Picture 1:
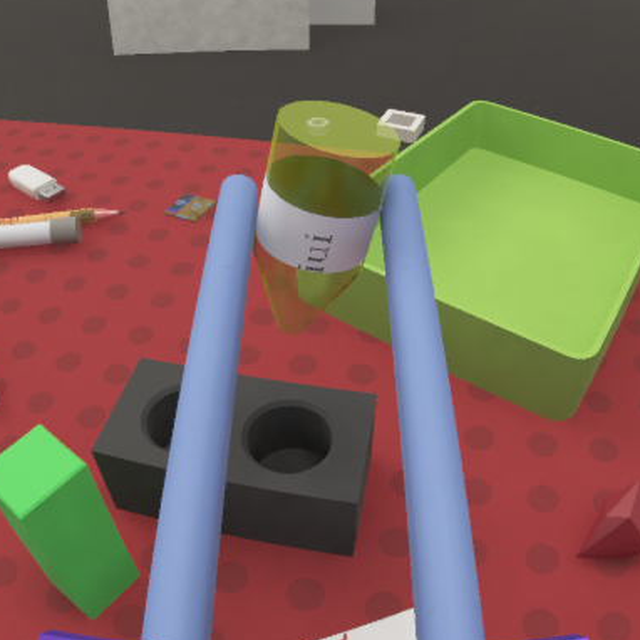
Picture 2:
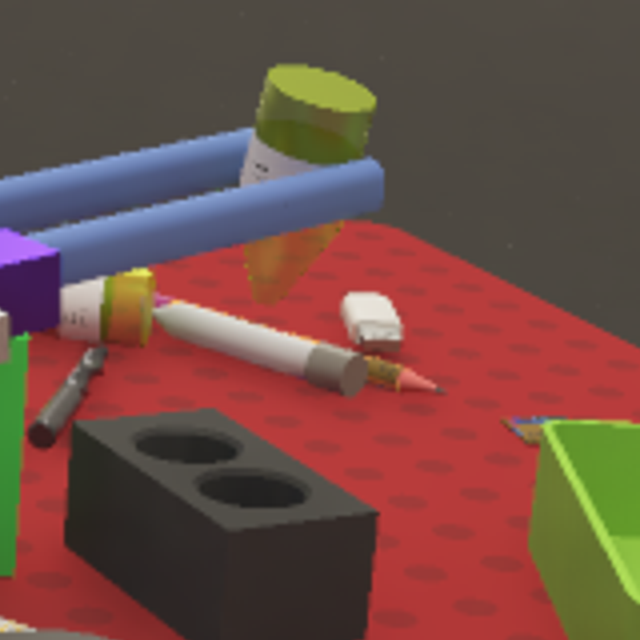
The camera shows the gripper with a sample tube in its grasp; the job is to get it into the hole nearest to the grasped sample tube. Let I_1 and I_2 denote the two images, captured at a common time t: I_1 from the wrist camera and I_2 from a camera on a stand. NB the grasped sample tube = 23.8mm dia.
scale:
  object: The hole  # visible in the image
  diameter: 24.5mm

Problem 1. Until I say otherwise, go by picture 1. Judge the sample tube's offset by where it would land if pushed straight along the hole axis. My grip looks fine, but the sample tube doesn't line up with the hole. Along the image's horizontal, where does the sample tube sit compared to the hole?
To the right of it.

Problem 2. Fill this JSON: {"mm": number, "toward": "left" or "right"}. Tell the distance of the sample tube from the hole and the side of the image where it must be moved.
{"mm": 2, "toward": "left"}

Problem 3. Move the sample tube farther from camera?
Yes

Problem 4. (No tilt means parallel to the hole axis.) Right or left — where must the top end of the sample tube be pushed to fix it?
It must be pushed to the left.
